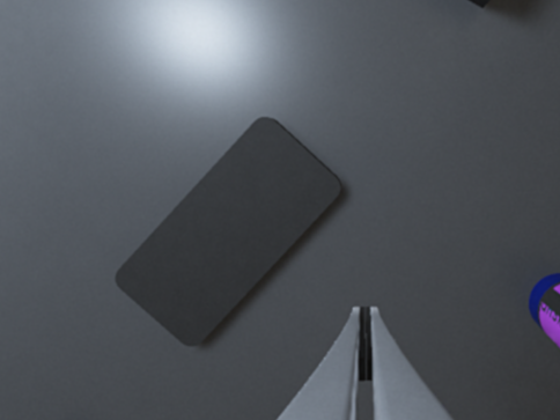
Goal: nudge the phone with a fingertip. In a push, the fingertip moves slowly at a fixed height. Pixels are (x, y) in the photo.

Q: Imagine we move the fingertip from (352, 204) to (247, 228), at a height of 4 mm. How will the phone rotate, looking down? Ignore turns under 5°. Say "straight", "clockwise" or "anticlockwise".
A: anticlockwise
